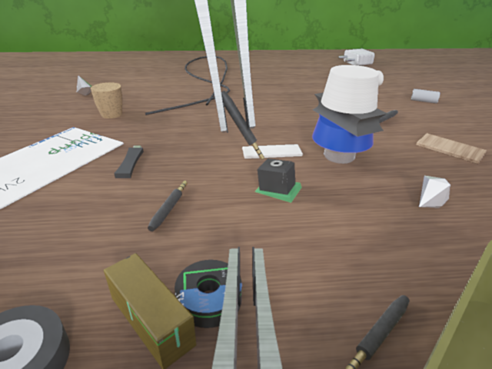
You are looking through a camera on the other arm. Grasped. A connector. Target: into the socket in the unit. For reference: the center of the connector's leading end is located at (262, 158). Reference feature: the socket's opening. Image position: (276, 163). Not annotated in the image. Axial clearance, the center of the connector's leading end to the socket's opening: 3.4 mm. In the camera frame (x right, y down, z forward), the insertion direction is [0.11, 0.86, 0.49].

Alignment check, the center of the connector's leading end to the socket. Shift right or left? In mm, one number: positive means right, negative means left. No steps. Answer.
9.4

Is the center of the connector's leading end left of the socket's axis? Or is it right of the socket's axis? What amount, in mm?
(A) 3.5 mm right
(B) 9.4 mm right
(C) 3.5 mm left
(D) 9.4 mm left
D

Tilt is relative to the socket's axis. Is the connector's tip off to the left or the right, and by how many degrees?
The right, 25°

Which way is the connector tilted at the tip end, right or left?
Right

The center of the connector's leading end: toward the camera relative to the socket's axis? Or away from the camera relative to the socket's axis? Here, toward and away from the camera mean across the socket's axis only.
Away

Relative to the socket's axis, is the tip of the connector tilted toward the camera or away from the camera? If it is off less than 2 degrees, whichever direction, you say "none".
Toward

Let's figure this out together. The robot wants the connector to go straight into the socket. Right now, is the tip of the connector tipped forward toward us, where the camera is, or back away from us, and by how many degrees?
Forward toward us, 3 degrees.
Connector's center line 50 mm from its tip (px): (225, 97)
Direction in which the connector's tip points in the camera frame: [0.52, 0.77, 0.37]
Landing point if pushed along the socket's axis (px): (263, 162)
